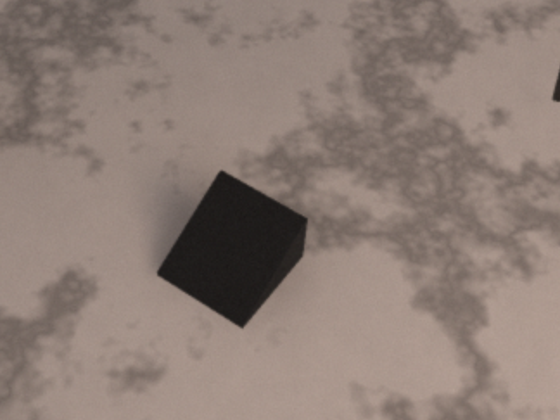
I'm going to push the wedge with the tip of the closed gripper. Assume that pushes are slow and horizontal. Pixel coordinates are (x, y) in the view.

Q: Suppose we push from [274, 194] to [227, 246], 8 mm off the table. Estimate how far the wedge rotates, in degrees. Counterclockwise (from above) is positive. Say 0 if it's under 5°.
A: 25
